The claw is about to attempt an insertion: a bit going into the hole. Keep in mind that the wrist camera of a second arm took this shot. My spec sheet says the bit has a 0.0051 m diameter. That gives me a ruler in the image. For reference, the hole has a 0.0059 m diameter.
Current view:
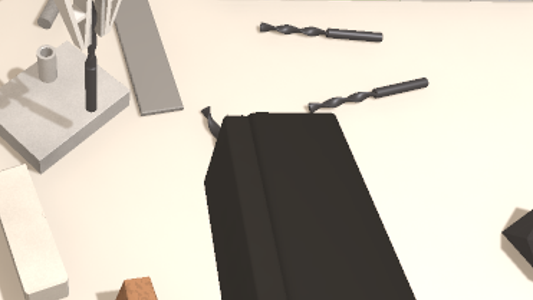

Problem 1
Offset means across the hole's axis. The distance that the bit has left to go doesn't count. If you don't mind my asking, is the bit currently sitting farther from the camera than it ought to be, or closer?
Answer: closer
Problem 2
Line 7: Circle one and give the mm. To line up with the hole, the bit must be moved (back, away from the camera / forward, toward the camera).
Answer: Back, away from the camera, 35.8 mm
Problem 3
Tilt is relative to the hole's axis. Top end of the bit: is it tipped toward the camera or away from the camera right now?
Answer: away
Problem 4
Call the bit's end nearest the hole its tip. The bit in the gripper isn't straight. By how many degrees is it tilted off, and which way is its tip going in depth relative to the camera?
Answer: 3°, tip toward the camera
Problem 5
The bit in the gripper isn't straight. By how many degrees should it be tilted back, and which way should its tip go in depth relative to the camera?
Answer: 3°, tip away from the camera
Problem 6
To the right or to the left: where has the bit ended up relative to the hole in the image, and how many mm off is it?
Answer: To the right, 19.3 mm
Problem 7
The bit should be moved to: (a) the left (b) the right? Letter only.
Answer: a
